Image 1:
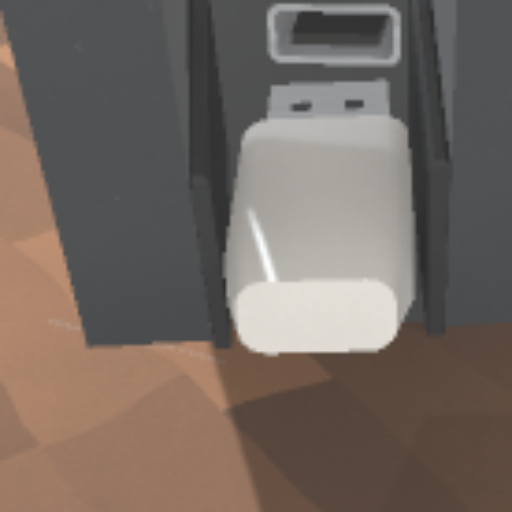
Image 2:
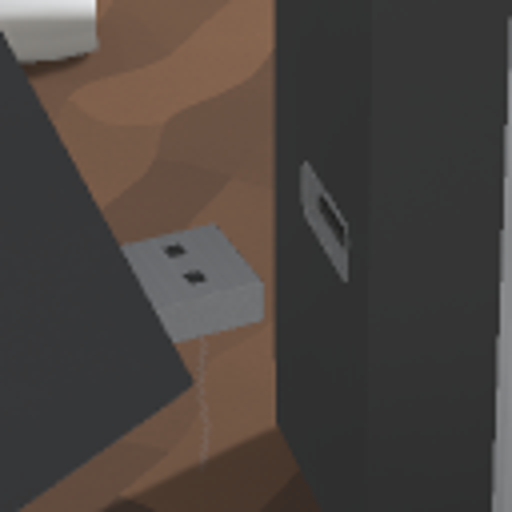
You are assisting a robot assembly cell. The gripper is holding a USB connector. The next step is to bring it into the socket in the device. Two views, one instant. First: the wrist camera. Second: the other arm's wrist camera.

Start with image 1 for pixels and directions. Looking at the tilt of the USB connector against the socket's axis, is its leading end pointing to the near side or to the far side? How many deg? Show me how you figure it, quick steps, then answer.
Leading end at [330, 101]
30 mm back along its center line: [320, 246]
If it were straight, that would be at [283, 246]
The difference has a component of 10.4 px to the near side
At about 9.55 px/mm, that's 10.4 / 9.55 = 1.1 mm
Its tail end leans asin(1.1 / 30) = 2° that way, so its leading end points to the far side
So: far side, 2°
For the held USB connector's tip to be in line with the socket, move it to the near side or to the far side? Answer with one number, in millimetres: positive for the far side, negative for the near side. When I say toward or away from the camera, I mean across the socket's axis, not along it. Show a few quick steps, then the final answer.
Image 1: leading end at [330, 101], socket at [334, 34]
Image 2: leading end at [239, 270], socket at [325, 220]
Let g be the gap along the axis, d the offset away from image 1's camera, and s the offset to the right in image 1
s ≈ 1.9 mm
In image 1 it looks 6.5 mm out along the axis: 0.42 g + 0.91 d - 0.01 s = 6.5
In image 2 it looks 9.1 mm out along the axis: 0.96 g + 0.21 d - 0.17 s = 9.1
Solving: g = 9.2 mm, d = 2.9 mm
So: -2.9
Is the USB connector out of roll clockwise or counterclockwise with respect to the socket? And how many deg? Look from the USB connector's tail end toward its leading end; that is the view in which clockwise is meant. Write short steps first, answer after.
Across its leading end, its midline runs from [272, 104] to [388, 99]
Matched to the socket, that would run from [272, 102] to [388, 100]
So it's rolled about 1° counterclockwise
So: counterclockwise, 1°
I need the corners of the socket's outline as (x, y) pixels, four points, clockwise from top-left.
[274, 10], [393, 13], [393, 58], [276, 55]
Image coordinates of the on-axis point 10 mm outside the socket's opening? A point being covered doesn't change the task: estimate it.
[320, 74]
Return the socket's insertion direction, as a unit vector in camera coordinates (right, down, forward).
[0.19, -0.56, 0.81]
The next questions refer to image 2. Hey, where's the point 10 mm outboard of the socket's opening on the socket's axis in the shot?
[227, 237]
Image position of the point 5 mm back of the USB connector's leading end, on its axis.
[192, 282]
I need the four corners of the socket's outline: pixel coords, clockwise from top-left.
[305, 165], [346, 231], [346, 277], [305, 210]
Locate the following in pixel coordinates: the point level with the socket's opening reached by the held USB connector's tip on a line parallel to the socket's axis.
[327, 254]
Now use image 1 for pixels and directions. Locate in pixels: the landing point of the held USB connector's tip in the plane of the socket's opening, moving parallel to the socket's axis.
[342, 65]
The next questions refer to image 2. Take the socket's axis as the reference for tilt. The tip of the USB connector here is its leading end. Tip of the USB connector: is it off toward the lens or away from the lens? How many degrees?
Away from the lens, 5°
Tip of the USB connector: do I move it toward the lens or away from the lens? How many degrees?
Toward the lens, 5°
